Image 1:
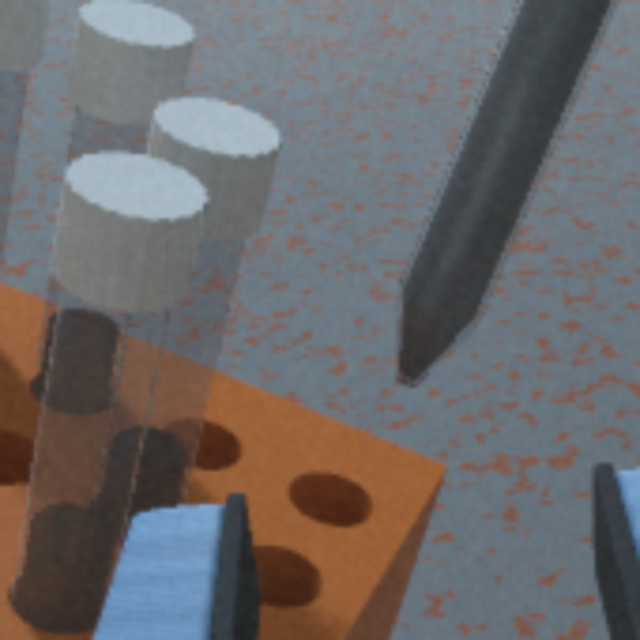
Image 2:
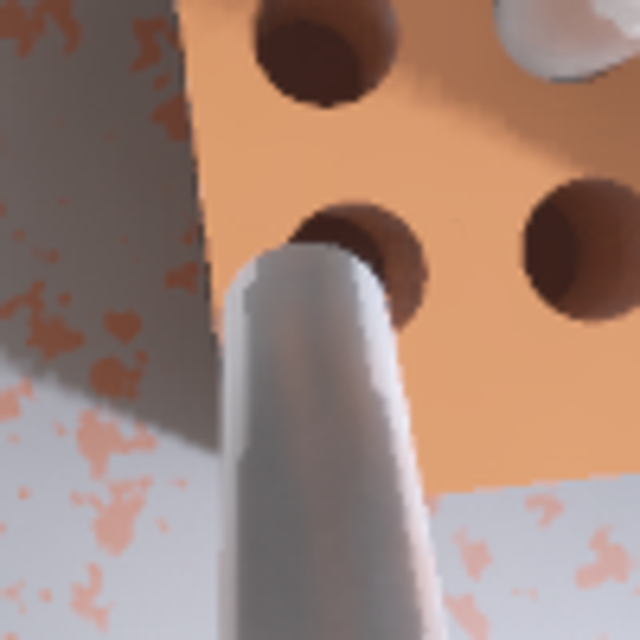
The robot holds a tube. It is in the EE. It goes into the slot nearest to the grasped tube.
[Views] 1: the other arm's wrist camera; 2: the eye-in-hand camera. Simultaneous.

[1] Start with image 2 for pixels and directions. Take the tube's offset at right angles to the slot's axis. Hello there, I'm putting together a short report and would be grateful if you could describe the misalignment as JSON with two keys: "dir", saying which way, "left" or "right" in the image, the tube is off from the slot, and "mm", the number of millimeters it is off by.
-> {"dir": "left", "mm": 5.4}
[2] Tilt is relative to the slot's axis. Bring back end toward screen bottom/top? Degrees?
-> Toward screen top, 19°
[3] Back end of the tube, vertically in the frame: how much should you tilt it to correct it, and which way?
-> 19°, up
